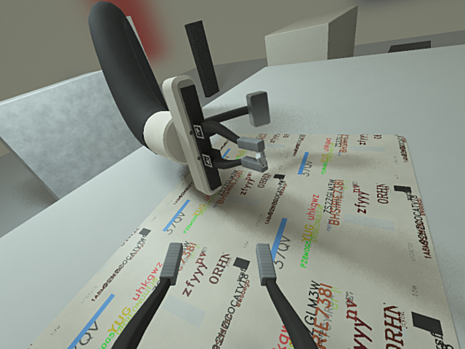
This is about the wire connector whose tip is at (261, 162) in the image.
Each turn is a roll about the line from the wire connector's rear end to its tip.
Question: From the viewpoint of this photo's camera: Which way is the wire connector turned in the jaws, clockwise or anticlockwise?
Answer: anticlockwise
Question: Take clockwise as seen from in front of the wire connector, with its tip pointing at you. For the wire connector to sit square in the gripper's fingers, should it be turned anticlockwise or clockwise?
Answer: clockwise
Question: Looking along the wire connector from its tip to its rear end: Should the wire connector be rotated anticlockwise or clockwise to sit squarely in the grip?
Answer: clockwise
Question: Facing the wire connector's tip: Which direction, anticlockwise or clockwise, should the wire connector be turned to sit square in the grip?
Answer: clockwise
